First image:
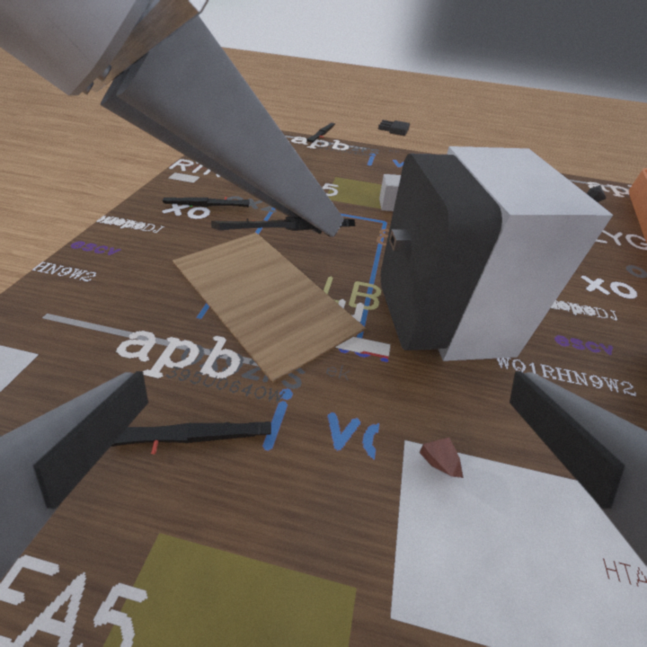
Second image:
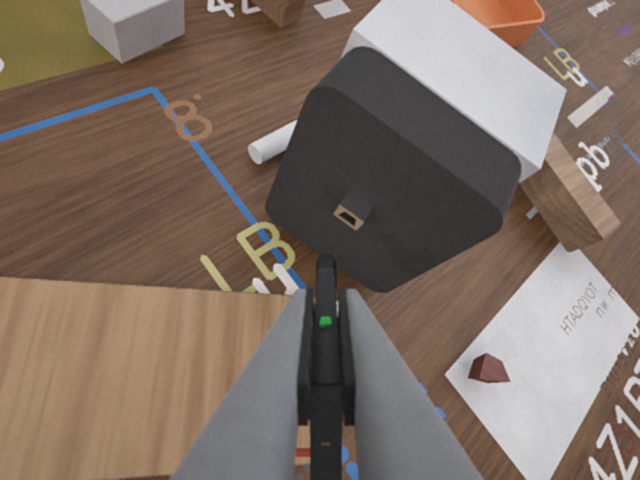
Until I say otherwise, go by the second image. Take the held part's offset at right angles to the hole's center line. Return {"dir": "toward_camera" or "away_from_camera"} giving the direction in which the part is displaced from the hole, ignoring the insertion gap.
{"dir": "toward_camera"}
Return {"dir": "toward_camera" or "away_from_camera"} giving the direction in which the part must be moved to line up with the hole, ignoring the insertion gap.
{"dir": "away_from_camera"}
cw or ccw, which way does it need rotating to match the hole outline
cw
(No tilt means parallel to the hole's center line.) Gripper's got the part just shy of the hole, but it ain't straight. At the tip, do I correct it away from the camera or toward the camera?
Toward
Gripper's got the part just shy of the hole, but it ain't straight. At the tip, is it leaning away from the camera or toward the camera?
Away
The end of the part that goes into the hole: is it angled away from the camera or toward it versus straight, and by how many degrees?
Away from the camera, 12.7°
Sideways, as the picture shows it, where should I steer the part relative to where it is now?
Further left
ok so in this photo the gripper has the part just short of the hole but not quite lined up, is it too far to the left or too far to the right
too far to the right
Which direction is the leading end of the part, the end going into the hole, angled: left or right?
left
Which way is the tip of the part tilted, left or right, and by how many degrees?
Left, 26.6 degrees
